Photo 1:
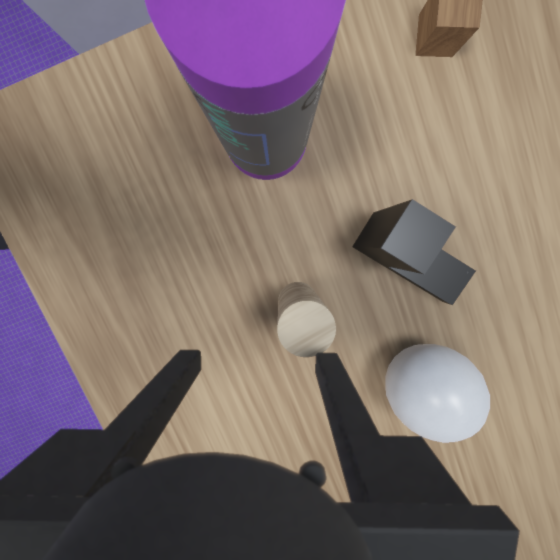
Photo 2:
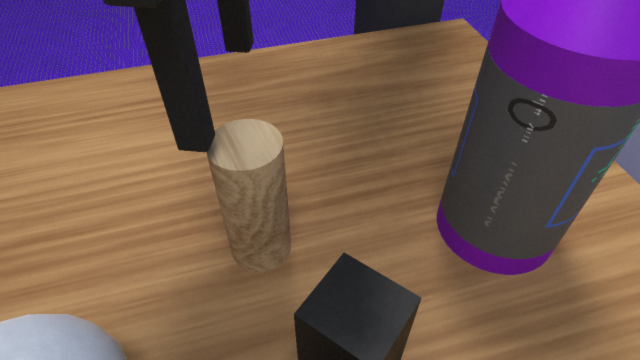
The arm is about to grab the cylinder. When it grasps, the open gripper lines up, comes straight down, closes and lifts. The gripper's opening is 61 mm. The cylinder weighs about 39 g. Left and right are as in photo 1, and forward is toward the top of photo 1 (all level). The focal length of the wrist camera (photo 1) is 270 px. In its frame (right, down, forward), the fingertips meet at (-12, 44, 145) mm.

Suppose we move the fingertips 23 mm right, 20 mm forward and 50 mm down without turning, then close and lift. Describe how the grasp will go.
It's held firmly, and lifts cleanly.

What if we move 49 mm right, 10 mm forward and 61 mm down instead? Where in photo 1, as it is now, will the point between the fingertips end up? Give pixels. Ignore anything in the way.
(329, 314)

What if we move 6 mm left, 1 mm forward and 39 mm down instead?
(253, 336)

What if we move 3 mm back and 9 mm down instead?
(259, 360)

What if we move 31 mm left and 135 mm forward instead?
(189, 89)
